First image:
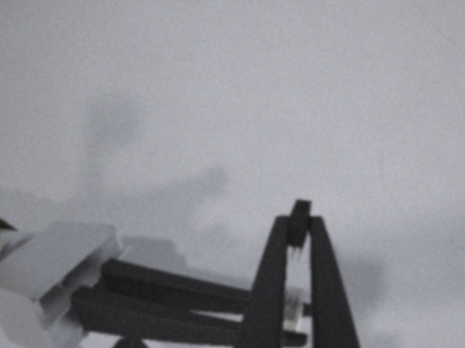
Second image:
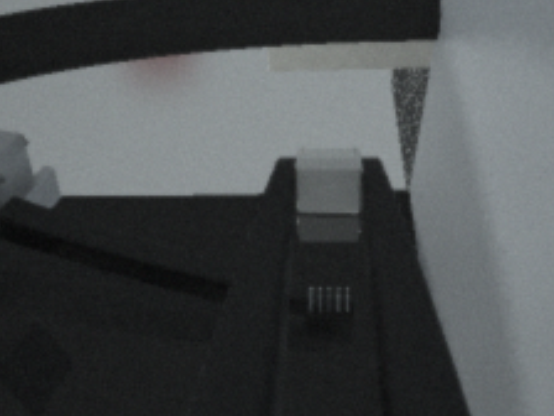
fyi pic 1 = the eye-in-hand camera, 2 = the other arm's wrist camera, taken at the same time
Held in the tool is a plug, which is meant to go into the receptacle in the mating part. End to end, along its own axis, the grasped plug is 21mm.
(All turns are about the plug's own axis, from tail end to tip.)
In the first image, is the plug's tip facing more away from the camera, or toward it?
Away

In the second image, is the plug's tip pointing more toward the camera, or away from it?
Toward
